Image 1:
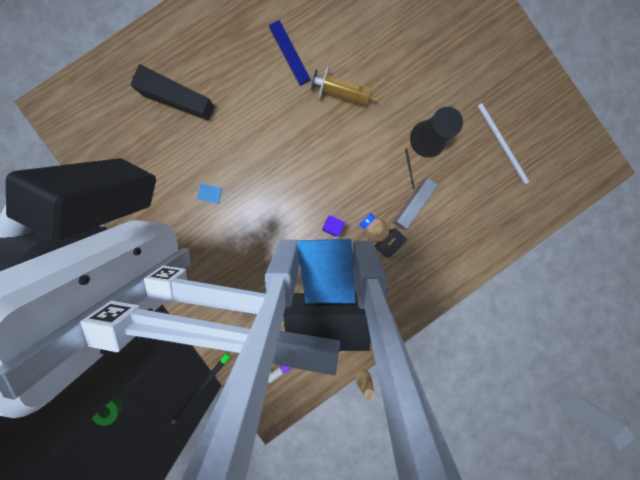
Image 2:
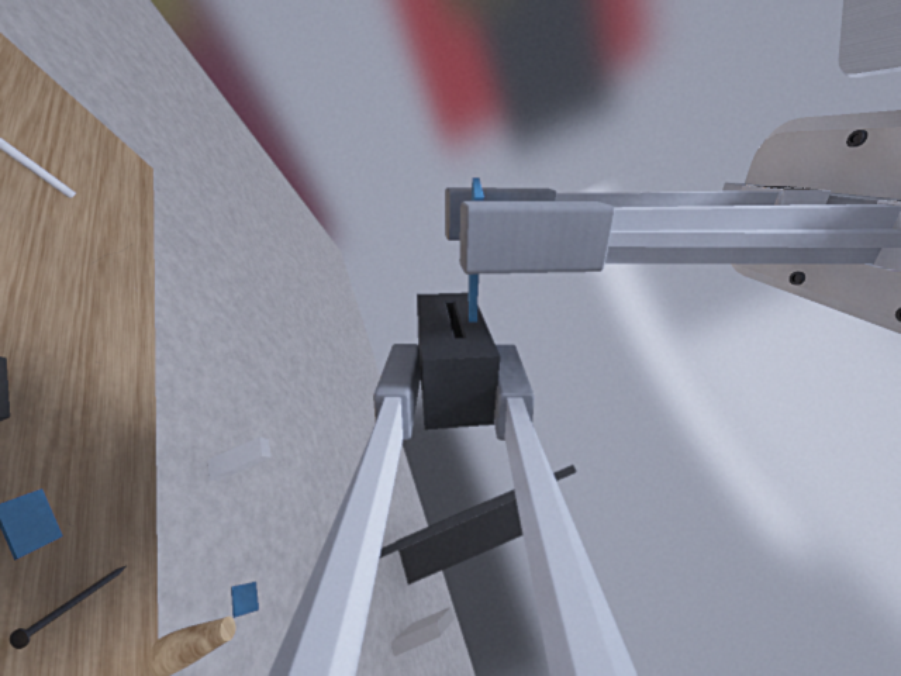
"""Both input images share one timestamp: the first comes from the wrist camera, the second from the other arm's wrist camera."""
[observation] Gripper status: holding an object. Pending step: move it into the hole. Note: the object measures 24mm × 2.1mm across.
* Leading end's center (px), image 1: (330, 301)
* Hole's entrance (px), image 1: (330, 303)
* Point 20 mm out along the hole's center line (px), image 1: (328, 268)
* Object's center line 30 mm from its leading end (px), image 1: (324, 244)
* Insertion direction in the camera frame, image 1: [0.04, 0.92, 0.38]
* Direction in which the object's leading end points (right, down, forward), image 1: [0.10, 0.92, 0.37]
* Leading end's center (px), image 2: (472, 301)
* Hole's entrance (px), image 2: (454, 317)
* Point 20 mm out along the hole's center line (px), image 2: (455, 251)
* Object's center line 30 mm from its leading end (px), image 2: (476, 194)
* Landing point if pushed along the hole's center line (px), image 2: (471, 316)
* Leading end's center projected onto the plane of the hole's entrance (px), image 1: (330, 310)
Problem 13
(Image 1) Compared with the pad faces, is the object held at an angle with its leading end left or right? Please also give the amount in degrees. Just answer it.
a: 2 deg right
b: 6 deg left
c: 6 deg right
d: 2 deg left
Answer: c
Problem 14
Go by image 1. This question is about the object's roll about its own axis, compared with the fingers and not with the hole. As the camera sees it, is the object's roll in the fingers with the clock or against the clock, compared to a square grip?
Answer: with the clock
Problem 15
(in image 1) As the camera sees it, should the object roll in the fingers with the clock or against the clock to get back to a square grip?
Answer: against the clock
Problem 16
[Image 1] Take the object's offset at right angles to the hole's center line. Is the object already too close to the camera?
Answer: Yes
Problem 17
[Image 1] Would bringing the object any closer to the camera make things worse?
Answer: Yes
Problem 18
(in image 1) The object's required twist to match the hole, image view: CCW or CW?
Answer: CCW
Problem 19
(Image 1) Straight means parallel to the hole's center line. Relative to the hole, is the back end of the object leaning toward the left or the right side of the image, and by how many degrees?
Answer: Toward the left side, 3 degrees
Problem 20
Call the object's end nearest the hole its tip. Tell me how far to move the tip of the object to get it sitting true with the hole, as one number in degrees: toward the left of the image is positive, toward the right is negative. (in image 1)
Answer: 3°
